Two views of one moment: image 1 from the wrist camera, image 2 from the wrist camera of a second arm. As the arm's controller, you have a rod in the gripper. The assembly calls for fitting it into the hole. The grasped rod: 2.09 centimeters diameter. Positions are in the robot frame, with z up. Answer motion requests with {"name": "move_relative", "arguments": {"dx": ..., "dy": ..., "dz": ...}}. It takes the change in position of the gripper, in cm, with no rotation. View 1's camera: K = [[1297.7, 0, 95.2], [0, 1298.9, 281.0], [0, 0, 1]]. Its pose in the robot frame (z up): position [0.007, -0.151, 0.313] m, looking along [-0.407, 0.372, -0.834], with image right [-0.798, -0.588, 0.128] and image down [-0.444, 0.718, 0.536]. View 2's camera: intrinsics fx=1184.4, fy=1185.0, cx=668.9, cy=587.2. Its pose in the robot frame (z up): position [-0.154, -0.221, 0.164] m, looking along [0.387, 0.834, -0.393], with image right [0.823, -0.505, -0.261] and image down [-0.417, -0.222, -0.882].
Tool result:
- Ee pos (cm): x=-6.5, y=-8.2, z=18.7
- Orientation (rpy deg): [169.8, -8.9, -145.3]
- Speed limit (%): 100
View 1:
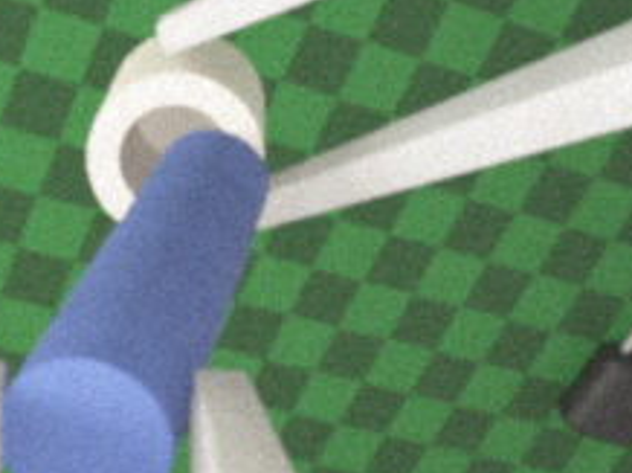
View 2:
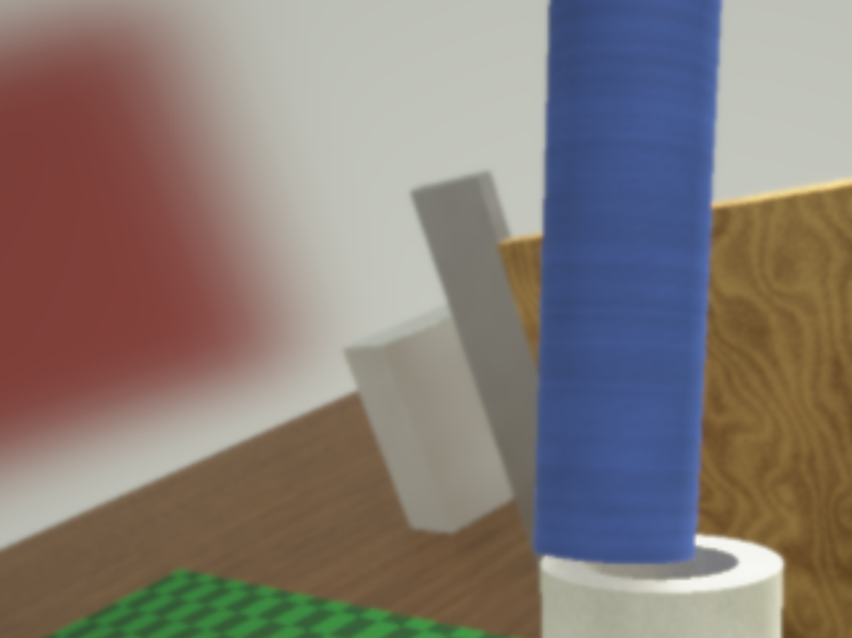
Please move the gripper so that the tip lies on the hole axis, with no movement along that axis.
{"name": "move_relative", "arguments": {"dx": 0.7, "dy": 0.1, "dz": -0.2}}
